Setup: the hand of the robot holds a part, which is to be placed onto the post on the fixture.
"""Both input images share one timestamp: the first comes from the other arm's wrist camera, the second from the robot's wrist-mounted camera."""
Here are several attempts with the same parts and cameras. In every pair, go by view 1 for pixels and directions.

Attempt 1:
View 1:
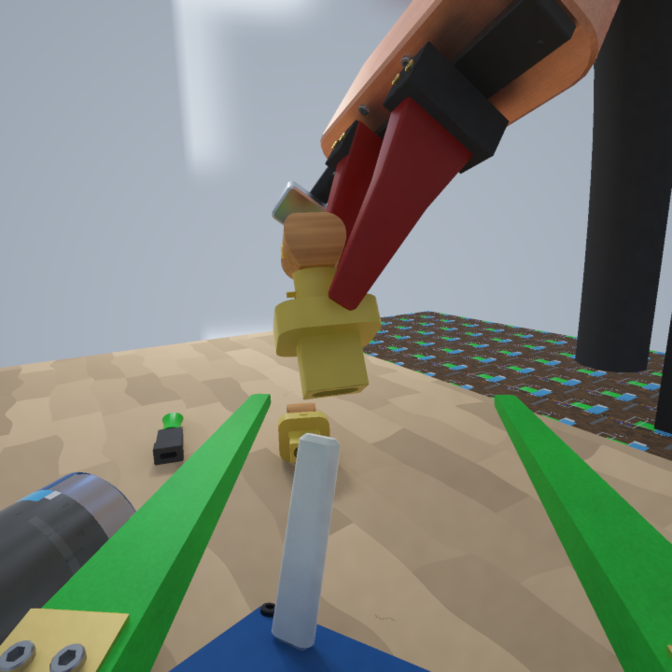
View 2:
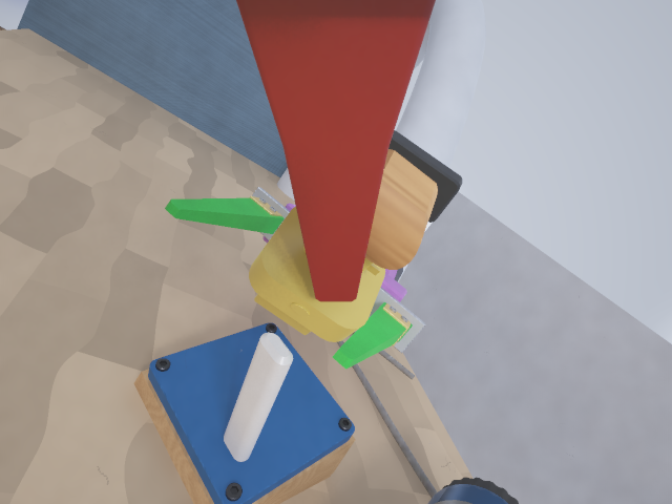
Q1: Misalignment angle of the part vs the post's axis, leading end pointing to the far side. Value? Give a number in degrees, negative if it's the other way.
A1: -12.6
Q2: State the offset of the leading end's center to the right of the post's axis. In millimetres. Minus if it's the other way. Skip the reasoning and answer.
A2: 3
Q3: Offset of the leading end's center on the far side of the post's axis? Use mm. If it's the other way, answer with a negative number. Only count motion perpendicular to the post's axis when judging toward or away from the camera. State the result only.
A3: -3
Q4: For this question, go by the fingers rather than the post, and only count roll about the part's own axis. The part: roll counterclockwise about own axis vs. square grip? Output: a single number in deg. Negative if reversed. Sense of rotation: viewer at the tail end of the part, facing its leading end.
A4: -12.9
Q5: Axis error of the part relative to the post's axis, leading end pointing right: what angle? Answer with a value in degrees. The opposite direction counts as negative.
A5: 16.8
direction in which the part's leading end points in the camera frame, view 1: [0.16, 0.94, -0.30]

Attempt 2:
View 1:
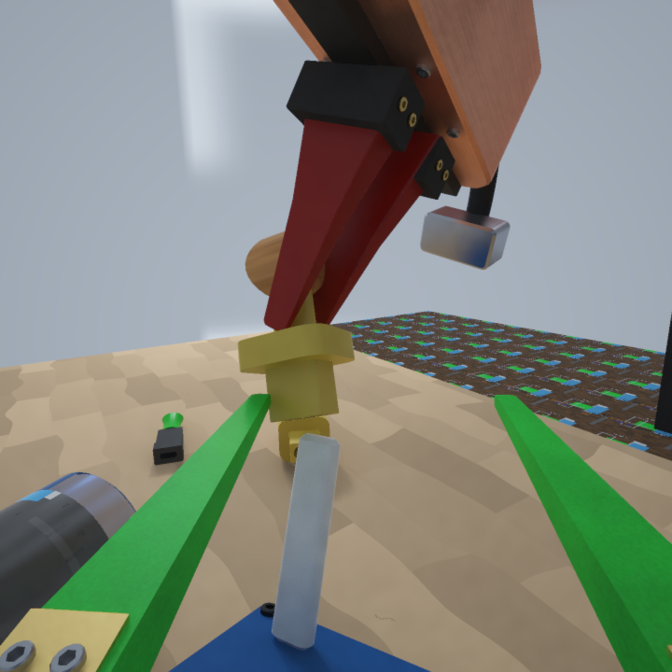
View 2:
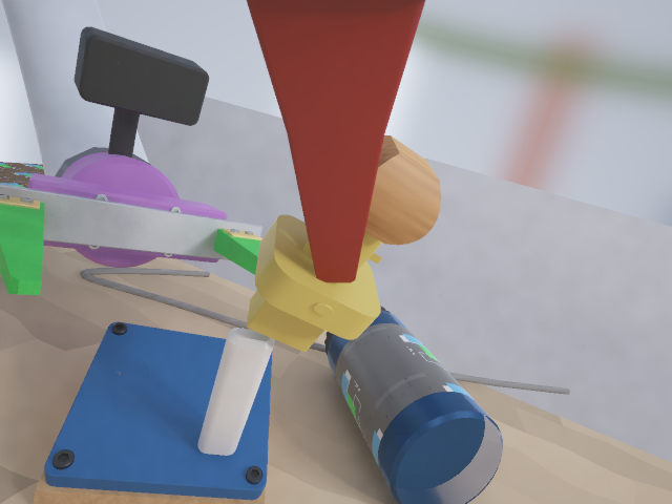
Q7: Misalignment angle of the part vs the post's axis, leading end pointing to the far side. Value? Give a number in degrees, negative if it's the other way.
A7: -6.4
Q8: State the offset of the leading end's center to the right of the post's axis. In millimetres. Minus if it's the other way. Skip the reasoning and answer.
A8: -6
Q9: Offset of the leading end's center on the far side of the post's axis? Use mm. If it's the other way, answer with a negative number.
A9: 3
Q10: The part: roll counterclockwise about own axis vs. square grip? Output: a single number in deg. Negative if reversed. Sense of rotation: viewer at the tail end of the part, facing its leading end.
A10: 2.9
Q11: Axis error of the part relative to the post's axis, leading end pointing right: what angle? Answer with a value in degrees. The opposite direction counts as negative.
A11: 15.2
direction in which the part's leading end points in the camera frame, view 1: [0.13, 0.97, -0.20]
